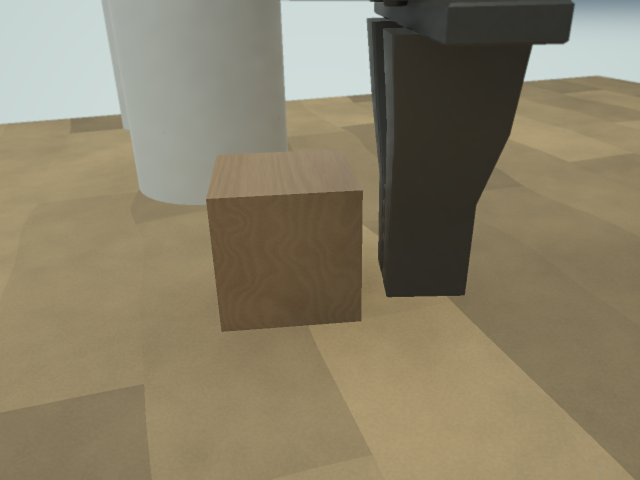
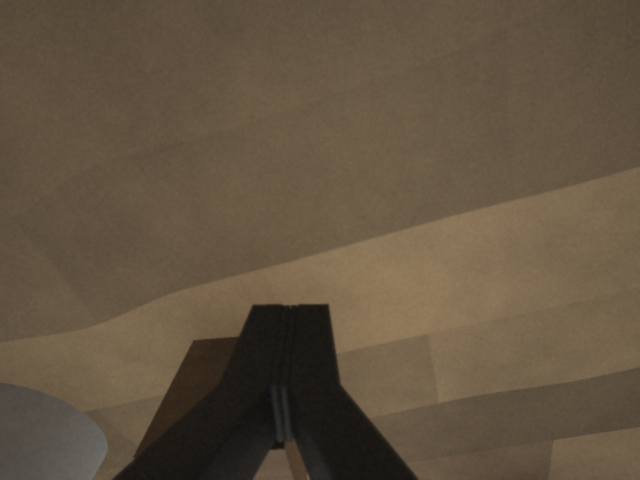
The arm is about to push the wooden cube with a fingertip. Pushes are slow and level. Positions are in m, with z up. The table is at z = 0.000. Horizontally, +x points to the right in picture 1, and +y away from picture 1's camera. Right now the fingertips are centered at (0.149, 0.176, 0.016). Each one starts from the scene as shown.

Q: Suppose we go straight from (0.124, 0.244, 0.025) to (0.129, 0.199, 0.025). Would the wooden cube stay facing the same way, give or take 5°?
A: No.

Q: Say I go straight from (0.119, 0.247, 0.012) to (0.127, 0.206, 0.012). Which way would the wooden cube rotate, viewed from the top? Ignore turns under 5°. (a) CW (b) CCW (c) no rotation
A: a

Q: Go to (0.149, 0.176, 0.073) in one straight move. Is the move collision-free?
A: Yes

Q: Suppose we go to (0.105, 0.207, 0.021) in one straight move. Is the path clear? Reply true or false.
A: false
